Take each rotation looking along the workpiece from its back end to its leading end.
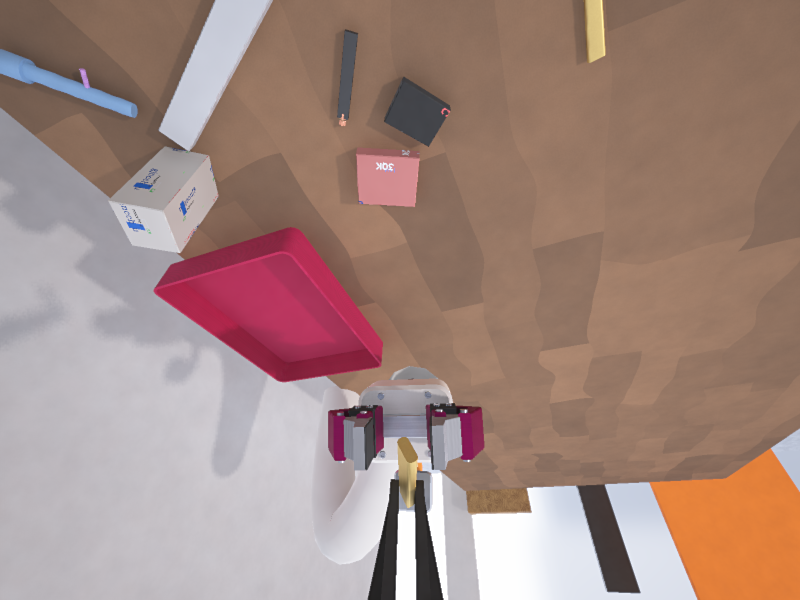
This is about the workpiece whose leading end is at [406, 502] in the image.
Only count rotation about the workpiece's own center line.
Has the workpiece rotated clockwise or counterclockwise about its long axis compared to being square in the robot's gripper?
Counterclockwise
